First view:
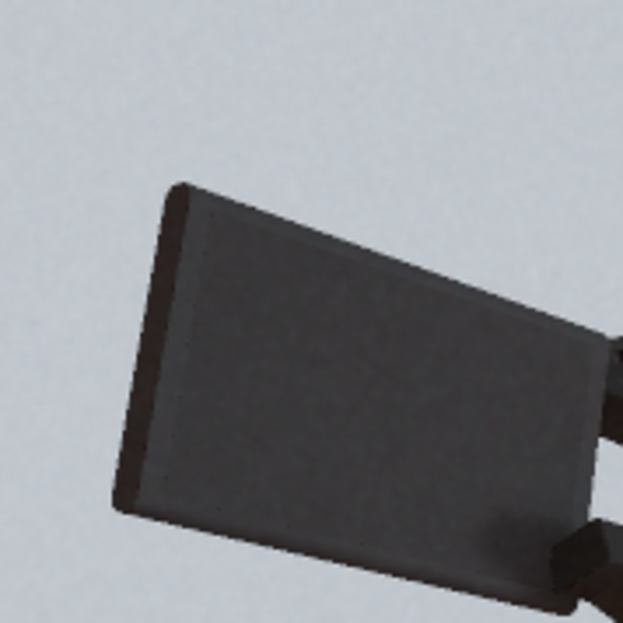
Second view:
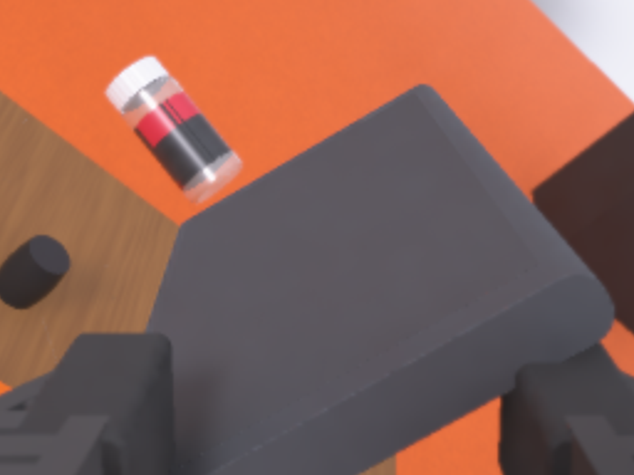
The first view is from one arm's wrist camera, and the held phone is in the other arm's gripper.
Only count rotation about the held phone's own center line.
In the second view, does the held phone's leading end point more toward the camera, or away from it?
away

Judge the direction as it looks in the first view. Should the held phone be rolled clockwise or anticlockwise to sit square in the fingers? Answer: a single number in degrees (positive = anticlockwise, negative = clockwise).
30
